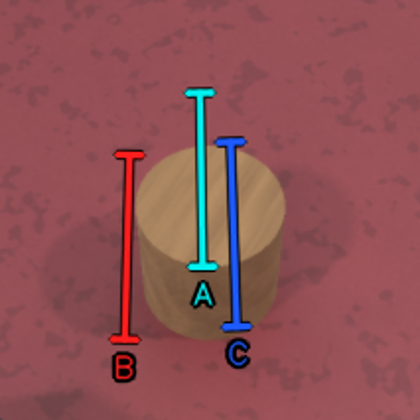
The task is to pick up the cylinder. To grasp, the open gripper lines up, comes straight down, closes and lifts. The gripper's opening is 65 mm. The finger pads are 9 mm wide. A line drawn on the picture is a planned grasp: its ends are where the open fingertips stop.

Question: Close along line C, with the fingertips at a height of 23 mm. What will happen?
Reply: It's held firmly, and lifts cleanly.
